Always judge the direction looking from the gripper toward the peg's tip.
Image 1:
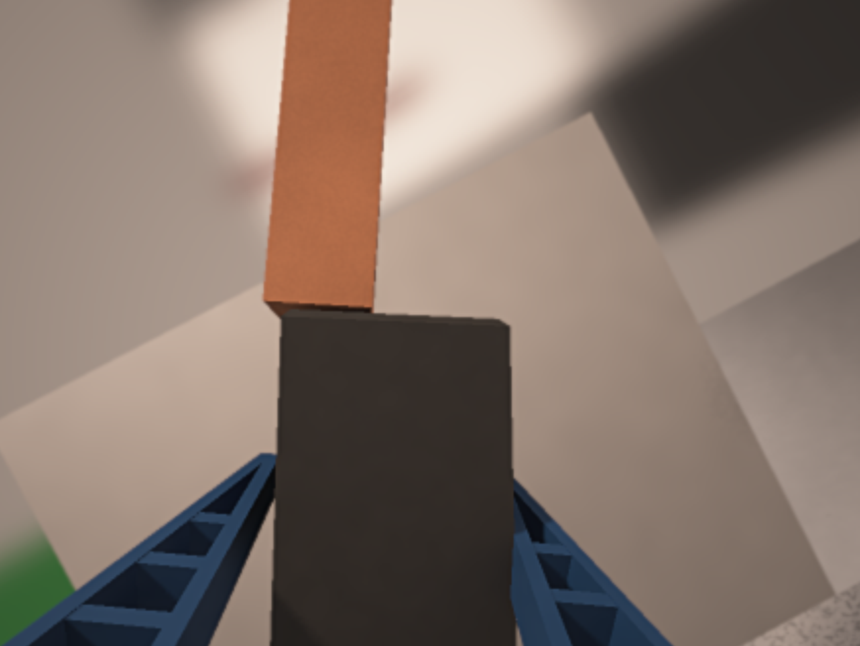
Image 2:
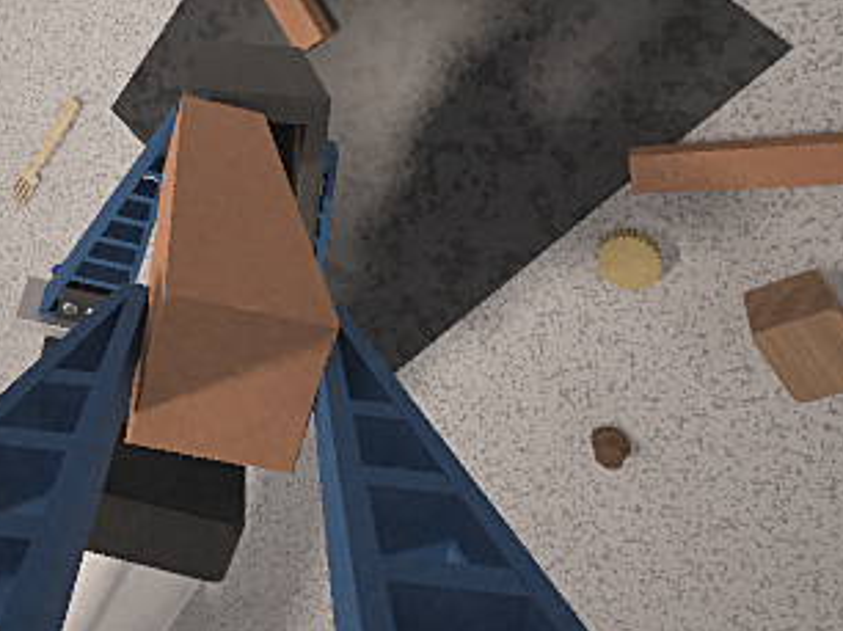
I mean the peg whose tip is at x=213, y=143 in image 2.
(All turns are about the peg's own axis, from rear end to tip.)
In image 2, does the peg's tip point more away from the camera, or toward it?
away
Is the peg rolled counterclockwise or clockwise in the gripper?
clockwise
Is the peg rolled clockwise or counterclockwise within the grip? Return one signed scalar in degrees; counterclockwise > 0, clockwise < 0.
-9
